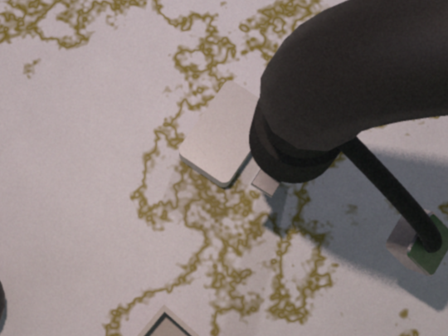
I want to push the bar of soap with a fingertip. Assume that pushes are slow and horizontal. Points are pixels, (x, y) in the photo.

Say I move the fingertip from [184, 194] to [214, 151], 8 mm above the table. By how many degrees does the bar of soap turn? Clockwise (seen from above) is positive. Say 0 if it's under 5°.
0
